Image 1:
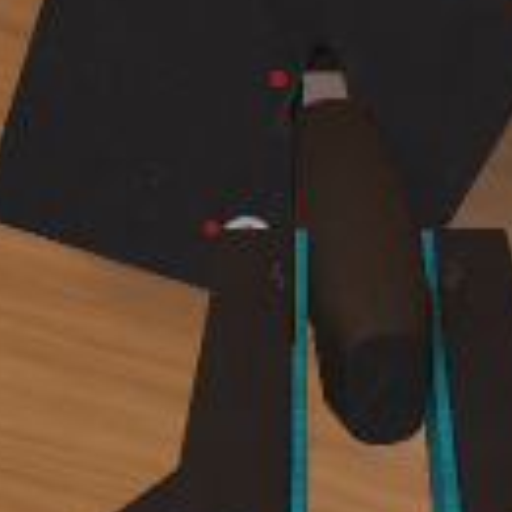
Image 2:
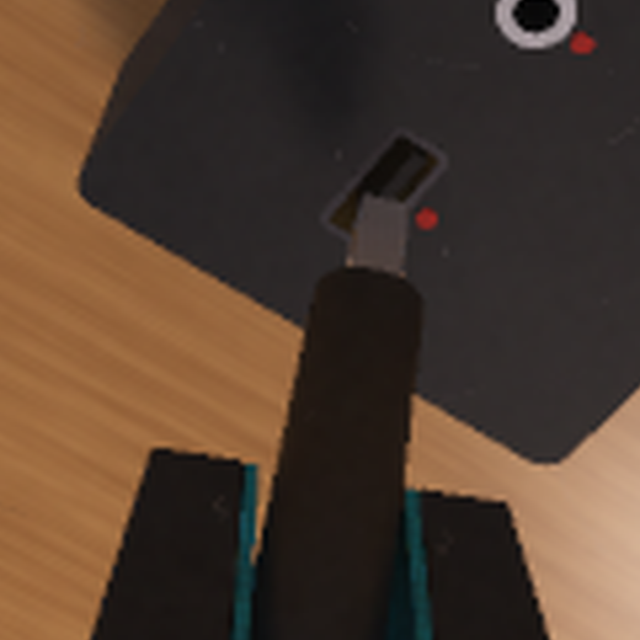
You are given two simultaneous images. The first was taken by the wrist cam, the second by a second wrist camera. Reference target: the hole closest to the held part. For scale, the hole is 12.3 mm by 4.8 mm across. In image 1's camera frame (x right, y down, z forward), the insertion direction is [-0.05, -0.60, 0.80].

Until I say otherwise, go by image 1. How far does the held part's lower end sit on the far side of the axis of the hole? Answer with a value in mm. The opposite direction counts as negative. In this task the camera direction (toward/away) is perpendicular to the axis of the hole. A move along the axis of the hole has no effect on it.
-0.7
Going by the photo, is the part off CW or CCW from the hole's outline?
It's off 24° CCW.
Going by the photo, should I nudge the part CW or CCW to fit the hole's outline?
Nudge it 24° CW.
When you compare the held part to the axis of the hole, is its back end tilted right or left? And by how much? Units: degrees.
3 degrees right
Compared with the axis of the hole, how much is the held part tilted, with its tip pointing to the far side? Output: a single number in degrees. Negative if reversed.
3
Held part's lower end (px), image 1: (322, 119)
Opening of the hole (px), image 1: (316, 92)
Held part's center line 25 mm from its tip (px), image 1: (346, 220)
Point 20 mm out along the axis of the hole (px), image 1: (325, 172)
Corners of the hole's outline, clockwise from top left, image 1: (318, 43), (354, 57), (314, 139), (280, 126)
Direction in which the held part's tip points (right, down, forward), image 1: [-0.09, -0.55, 0.83]
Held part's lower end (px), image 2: (374, 248)
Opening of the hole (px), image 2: (383, 190)
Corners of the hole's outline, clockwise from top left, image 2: (400, 133), (441, 159), (367, 244), (327, 220)
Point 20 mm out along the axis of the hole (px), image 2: (373, 320)
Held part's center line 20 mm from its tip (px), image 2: (349, 402)
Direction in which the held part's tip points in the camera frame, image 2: [0.13, -0.52, 0.85]
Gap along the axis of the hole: 8.6 mm
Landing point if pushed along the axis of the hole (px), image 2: (378, 195)
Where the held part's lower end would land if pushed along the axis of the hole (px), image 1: (319, 87)
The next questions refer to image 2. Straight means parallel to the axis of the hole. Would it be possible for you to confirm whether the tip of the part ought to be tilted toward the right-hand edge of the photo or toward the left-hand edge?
It ought to be tilted toward the left-hand edge.
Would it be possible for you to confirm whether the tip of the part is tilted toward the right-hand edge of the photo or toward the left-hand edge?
It is tilted toward the right-hand edge.
